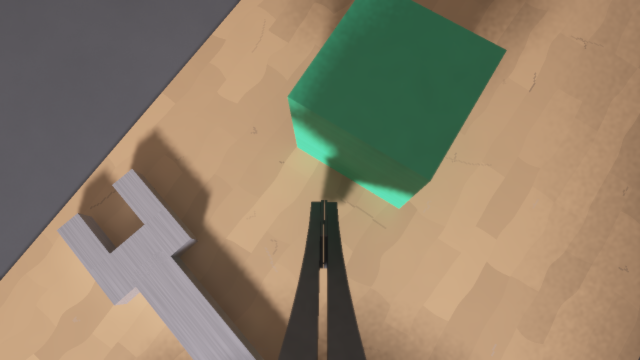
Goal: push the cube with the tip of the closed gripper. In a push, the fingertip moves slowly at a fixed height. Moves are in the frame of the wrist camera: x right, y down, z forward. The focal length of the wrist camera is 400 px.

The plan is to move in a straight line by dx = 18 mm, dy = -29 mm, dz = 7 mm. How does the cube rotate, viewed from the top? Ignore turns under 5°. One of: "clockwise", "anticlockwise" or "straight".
straight
